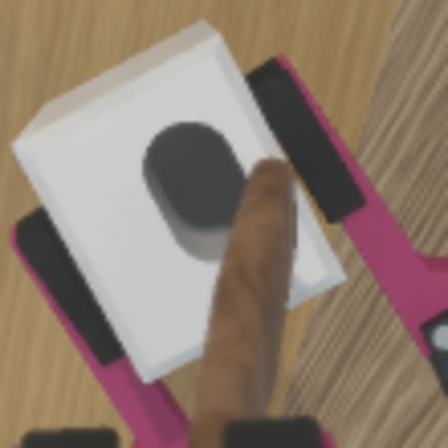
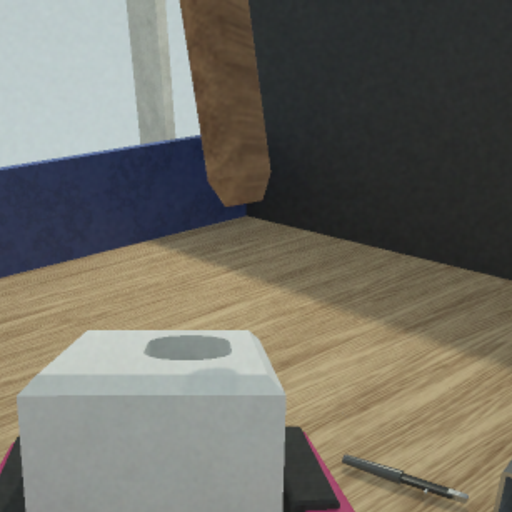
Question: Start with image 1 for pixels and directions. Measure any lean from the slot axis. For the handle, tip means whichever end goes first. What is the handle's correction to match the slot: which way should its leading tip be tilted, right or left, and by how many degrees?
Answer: Left, 8 degrees
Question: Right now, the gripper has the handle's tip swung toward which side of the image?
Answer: Right
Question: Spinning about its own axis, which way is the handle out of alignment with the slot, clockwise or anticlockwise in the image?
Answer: It's out clockwise.
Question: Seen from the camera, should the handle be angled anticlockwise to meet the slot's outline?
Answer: Yes
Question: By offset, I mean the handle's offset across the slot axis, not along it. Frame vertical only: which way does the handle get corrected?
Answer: Toward the bottom
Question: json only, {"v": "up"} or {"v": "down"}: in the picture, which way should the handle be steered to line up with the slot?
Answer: {"v": "down"}
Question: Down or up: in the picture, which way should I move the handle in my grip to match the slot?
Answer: down
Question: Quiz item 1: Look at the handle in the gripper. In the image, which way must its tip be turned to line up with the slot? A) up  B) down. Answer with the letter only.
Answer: B
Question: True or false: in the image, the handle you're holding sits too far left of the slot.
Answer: False
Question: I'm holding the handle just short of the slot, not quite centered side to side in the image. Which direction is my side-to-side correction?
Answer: Leftward.
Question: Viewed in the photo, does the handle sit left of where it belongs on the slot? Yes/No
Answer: No
